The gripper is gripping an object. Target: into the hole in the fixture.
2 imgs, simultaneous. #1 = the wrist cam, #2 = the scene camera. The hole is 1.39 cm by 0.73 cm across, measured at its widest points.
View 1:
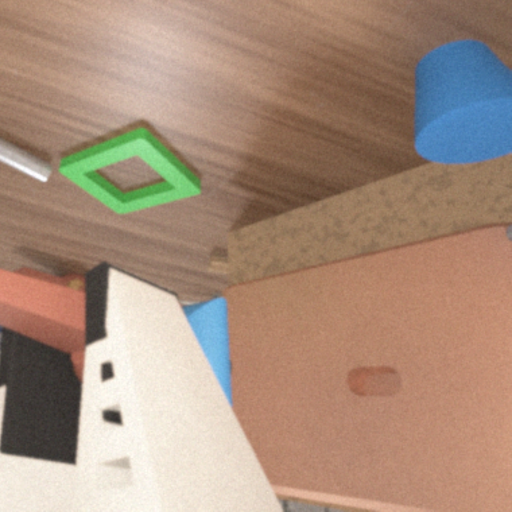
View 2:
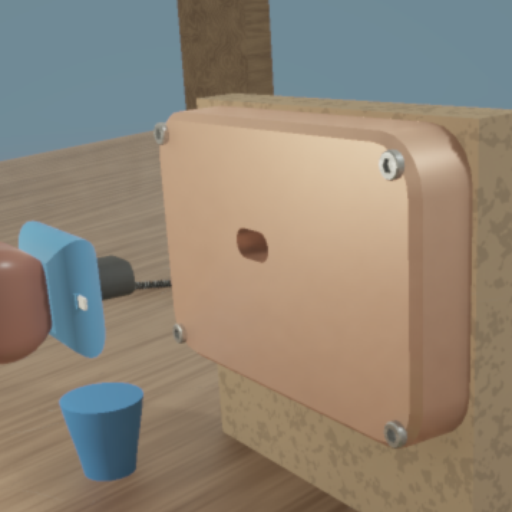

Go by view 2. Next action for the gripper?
Swing the object's rear end 3° towards the camera, pivoting on its leading end. Move the object 18.7 mm away from the camera. Then guide it straight in.

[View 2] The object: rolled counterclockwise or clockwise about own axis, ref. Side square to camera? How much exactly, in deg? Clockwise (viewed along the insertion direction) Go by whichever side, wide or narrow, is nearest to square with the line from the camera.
13° clockwise

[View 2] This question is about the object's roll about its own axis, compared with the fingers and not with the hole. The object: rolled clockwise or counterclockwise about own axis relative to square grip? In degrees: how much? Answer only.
11° clockwise
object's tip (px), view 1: (210, 368)
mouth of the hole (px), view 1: (373, 381)
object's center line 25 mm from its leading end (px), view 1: (138, 343)
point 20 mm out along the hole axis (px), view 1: (329, 364)
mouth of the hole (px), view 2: (252, 245)
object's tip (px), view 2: (122, 274)
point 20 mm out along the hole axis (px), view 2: (177, 261)
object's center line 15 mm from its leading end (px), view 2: (52, 288)
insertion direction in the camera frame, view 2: [0.87, -0.25, 0.43]
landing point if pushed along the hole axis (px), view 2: (295, 237)
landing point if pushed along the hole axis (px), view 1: (311, 400)

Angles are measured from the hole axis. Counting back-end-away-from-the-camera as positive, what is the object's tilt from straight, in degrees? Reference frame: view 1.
-4 degrees

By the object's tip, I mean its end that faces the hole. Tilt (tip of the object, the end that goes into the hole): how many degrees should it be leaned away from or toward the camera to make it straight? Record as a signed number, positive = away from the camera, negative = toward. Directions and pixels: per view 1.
-4°

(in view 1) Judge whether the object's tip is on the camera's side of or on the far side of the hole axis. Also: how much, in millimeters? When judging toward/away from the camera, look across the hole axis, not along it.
15.5 mm to the far side

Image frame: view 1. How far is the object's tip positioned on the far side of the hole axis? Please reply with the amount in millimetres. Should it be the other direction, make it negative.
15.5
